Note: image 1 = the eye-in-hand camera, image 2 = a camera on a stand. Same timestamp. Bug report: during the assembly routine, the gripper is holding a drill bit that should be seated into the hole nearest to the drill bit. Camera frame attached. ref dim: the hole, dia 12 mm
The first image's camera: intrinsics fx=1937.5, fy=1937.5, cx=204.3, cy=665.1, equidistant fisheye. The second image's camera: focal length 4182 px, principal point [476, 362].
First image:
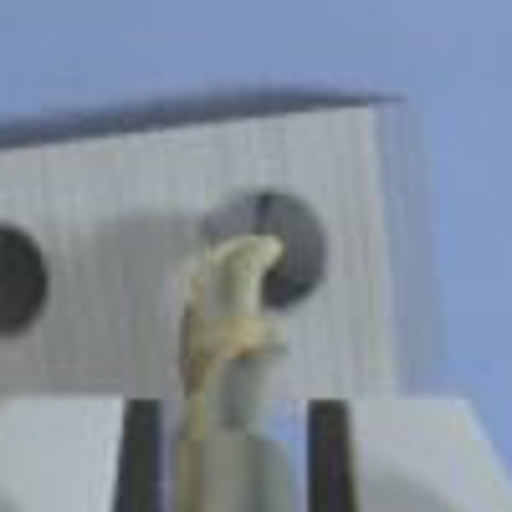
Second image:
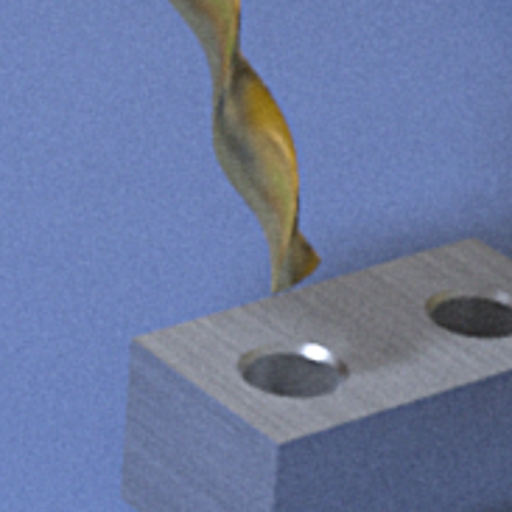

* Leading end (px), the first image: [234, 263]
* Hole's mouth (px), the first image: [263, 252]
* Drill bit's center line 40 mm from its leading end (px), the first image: [234, 457]
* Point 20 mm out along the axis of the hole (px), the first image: [202, 275]
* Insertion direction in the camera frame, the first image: [0.30, -0.30, 0.91]
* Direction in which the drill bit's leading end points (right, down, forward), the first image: [0.01, -0.54, 0.84]
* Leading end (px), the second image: [296, 274]
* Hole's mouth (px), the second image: [293, 370]
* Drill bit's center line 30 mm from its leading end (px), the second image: [221, 49]
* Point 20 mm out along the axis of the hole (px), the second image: [306, 223]
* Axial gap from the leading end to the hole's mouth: 13.5 mm
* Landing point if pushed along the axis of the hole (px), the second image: [287, 373]
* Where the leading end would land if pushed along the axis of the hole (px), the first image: [273, 248]
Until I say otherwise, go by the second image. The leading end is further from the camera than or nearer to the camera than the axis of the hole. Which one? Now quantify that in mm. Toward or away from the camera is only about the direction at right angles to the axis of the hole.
Nearer, 0.9 mm
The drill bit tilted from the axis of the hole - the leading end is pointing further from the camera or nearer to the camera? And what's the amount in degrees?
Nearer, 4 degrees
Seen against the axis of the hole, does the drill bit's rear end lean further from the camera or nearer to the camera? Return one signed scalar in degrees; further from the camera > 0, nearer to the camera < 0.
4
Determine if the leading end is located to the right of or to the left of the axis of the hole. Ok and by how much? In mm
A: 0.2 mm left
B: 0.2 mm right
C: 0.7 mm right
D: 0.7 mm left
D
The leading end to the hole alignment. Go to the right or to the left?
Right
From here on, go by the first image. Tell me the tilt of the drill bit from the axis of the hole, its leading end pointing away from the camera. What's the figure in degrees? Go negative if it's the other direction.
10
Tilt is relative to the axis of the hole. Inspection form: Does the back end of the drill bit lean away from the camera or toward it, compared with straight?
The back end leans 10° toward the camera.
